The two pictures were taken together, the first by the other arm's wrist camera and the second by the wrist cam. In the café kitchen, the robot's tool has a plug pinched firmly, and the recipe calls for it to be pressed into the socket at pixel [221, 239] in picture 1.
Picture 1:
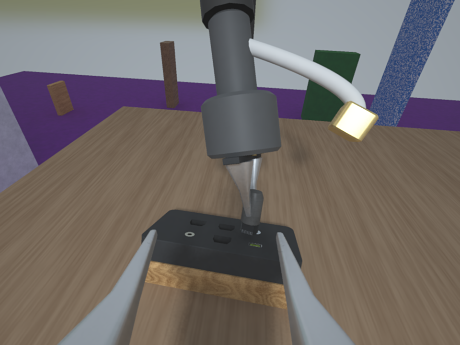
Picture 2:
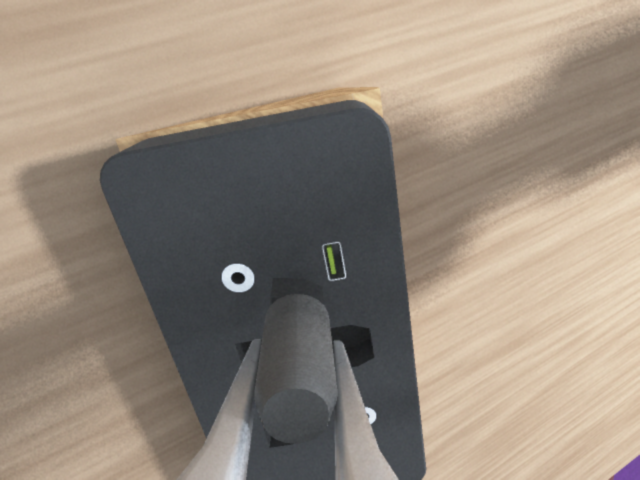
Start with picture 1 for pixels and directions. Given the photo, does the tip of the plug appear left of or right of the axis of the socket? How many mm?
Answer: right, 26.7 mm
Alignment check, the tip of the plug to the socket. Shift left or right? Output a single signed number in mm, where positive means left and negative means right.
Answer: 26.7
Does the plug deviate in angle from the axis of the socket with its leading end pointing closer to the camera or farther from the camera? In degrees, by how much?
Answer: farther, 1°
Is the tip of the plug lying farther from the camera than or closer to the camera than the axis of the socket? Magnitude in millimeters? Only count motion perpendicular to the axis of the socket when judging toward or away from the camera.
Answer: farther, 11.8 mm
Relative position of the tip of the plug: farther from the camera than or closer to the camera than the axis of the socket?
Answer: farther
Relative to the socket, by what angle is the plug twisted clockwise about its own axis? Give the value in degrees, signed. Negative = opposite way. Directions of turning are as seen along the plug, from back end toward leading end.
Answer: 12
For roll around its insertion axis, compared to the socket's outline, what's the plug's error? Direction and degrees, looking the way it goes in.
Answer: Clockwise 12°
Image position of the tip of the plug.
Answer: [248, 231]
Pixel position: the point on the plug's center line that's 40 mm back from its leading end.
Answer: [254, 196]
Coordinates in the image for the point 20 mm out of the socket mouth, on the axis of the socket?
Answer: [223, 221]
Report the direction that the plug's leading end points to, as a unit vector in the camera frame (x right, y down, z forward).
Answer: [-0.13, 0.97, 0.22]
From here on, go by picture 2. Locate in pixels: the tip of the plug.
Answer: [297, 303]
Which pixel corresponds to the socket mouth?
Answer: [350, 346]
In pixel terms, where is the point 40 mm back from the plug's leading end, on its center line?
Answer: [296, 398]
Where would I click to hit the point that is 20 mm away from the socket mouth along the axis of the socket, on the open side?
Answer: [356, 389]
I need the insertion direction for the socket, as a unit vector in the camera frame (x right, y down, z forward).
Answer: [-0.02, -0.41, 0.91]
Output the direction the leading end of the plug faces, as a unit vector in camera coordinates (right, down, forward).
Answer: [-0.04, -0.38, 0.92]
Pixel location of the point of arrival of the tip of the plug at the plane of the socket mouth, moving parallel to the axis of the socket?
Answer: [298, 291]
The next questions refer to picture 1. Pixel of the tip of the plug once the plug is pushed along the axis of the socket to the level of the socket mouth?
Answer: [247, 237]
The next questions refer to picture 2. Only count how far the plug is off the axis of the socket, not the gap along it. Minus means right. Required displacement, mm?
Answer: -16.5 mm
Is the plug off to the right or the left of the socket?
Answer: It's off to the left.
